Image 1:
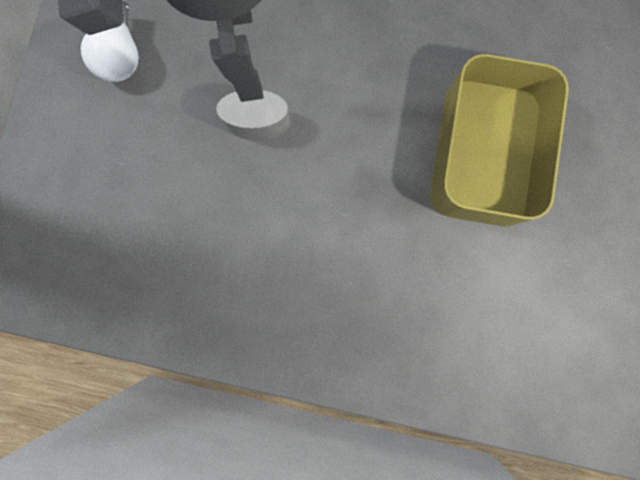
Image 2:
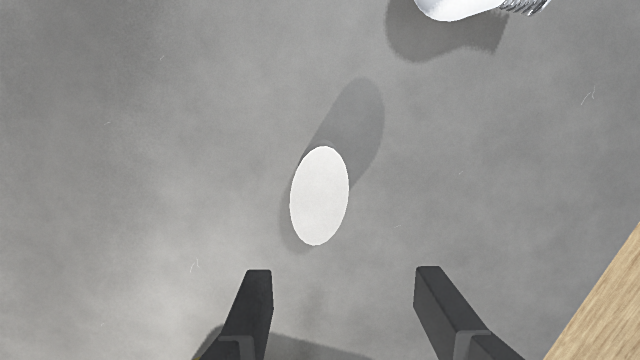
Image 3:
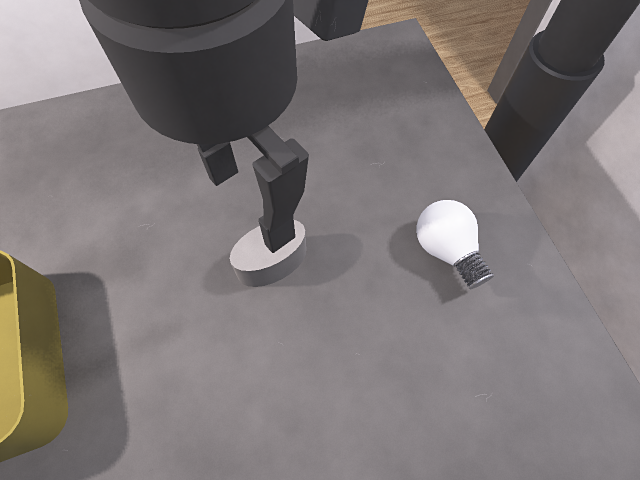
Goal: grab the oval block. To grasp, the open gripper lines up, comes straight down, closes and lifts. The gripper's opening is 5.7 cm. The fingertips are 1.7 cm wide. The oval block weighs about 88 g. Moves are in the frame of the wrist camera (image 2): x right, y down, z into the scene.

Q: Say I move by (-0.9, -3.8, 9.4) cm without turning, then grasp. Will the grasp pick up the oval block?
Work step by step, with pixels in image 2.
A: Open fingertips: (281, 189) and (359, 187)
Their height above the table: 3.1 cm
Way in: clear.
The fingers overlap it by 1.1 cm from their tips.
Width at the pads: 4.1 cm
Once gripped, the pads press on it head-on.
Weight: about 88 g
Center of mass: (318, 189), 0.4 cm horizontally from the middle of where it's gripped
The pads can hold that.
Answer: Yes

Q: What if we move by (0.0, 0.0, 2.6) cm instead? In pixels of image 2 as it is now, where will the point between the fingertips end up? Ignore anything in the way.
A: (339, 268)

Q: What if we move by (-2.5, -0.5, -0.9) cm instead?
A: (279, 284)

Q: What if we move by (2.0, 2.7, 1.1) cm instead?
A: (386, 340)

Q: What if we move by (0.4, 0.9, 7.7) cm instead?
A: (339, 258)

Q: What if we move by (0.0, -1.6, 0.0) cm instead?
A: (343, 249)

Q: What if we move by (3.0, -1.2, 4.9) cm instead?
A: (388, 235)

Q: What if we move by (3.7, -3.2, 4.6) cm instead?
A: (402, 201)

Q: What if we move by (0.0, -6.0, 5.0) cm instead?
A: (336, 152)
